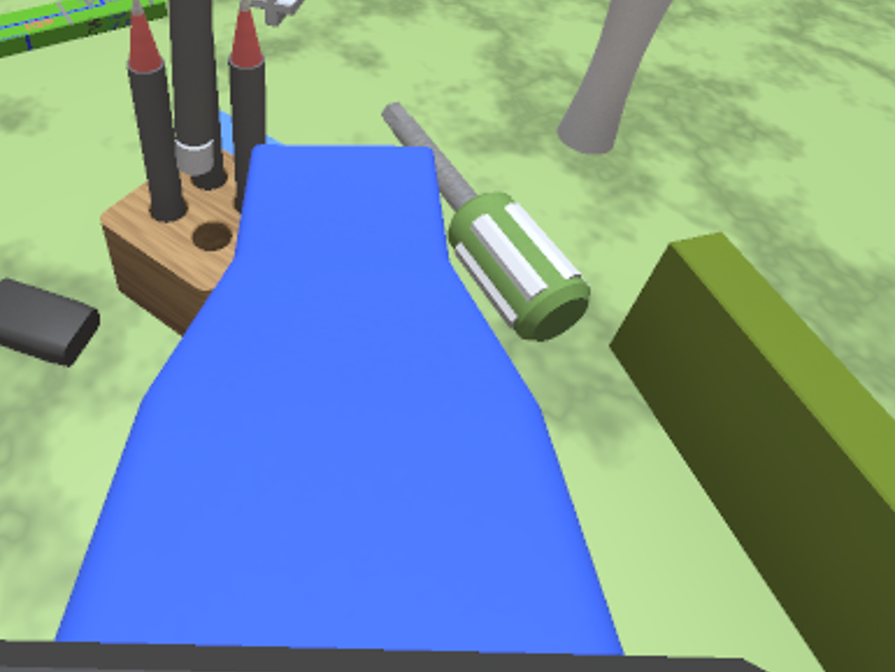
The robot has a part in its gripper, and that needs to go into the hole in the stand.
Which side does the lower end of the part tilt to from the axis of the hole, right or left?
Left
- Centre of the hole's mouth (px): (212, 235)
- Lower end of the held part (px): (195, 166)
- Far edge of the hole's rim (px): (210, 220)
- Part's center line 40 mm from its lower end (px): (191, 22)
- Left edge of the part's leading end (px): (180, 167)
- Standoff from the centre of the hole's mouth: 28 mm
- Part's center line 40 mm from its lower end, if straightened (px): (179, 27)
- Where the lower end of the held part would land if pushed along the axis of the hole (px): (203, 239)
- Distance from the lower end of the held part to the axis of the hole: 3 mm
